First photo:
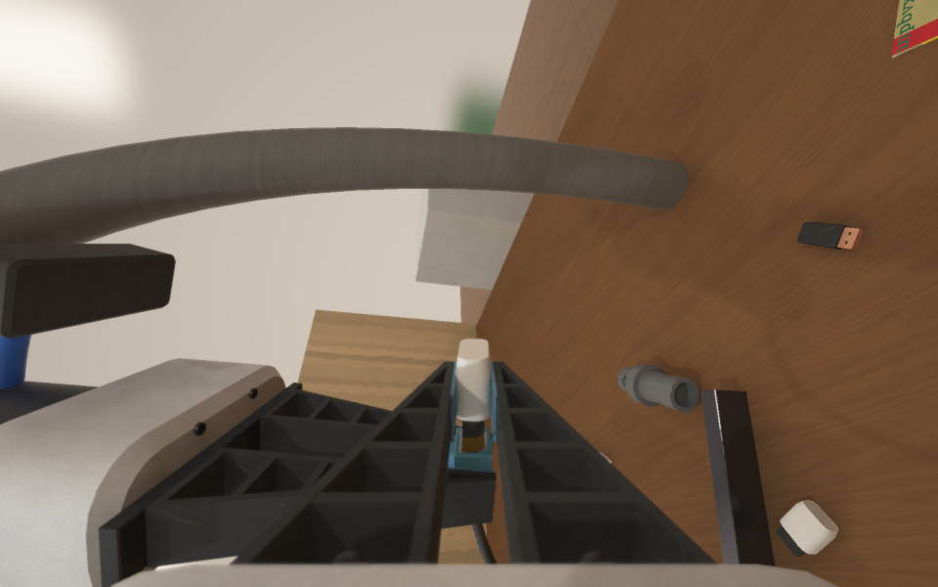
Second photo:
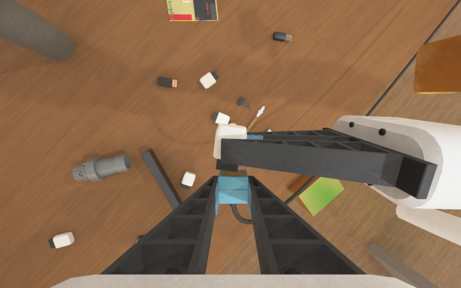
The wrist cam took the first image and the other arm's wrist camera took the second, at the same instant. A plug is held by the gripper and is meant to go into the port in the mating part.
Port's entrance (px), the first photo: (473, 440)
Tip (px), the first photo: (473, 425)
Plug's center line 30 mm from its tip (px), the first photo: (473, 361)
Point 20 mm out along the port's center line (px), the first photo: (473, 394)
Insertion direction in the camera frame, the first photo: [0.00, 0.99, 0.13]
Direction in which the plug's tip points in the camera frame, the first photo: [0.00, 0.97, 0.26]
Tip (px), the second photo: (226, 168)
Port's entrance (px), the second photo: (233, 173)
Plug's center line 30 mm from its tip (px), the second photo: (231, 133)
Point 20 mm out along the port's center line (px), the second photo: (233, 150)
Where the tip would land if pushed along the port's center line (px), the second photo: (226, 173)
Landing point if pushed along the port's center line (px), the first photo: (473, 434)

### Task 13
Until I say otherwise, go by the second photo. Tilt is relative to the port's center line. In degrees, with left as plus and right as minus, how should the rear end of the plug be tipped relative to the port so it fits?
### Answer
+8°
